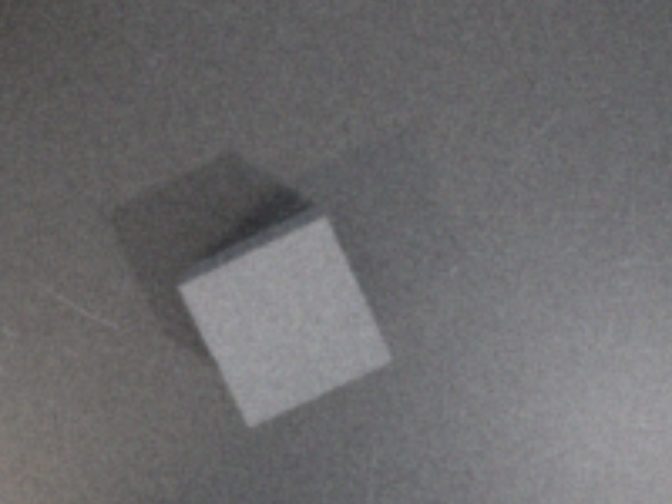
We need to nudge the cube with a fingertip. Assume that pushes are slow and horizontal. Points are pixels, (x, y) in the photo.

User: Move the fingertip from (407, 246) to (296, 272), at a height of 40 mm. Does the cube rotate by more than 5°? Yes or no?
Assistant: Yes
